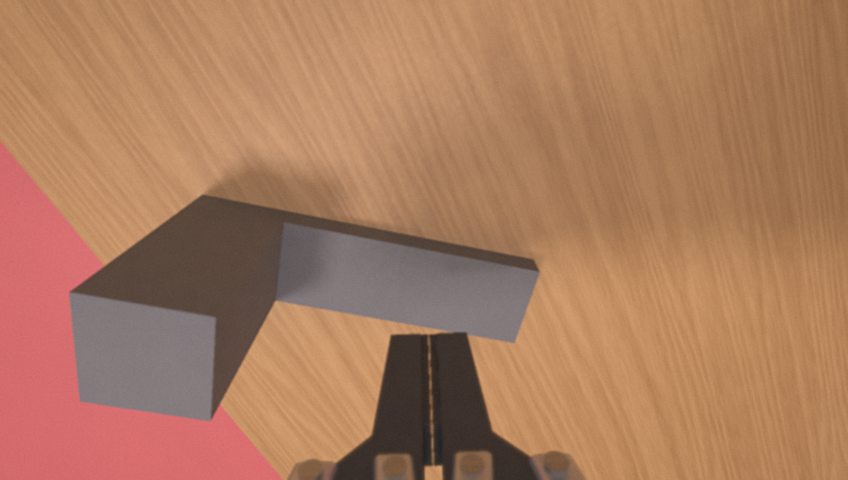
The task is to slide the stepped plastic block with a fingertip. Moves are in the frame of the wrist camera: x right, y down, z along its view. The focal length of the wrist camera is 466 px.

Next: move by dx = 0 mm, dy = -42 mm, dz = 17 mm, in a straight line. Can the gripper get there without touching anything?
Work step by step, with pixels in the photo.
Path of the gripper's tip: [429, 352] to [429, 204]
Height above the table: 55 mm to 23 mm
Nothing is in the way.
Answer: Yes

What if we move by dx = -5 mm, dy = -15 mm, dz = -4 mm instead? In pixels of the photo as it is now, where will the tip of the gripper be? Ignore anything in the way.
[411, 301]
